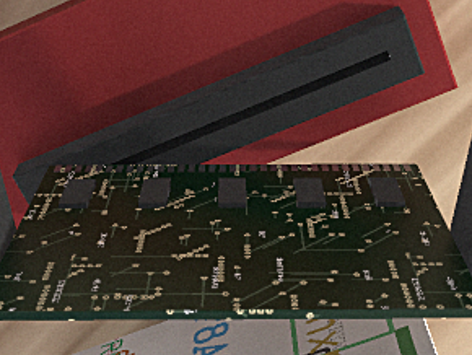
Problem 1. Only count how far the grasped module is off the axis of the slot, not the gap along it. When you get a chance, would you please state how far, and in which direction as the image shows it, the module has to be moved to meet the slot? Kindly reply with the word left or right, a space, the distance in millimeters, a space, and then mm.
left 4 mm

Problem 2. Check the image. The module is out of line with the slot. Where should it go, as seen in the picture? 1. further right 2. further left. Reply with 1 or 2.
2

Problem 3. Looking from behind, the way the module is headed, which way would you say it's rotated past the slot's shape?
Clockwise.

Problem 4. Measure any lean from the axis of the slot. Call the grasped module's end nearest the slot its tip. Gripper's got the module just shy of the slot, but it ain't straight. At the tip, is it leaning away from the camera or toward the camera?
Away

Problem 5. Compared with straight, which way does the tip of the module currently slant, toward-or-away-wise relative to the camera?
Away from the camera

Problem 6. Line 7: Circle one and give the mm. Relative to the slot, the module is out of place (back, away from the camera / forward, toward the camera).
Back, away from the camera, 8 mm
